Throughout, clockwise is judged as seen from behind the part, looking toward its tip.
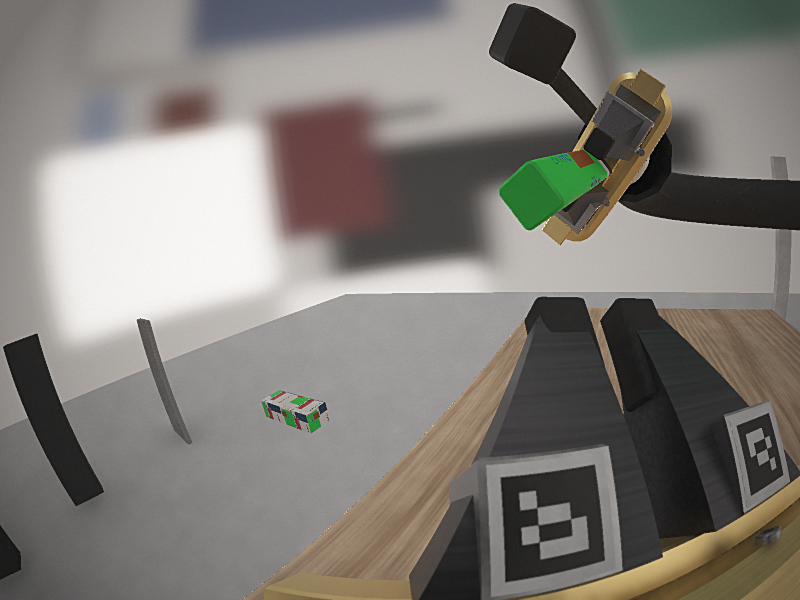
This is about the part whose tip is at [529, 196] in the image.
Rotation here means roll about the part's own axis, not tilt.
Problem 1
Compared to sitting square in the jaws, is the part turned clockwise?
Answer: no
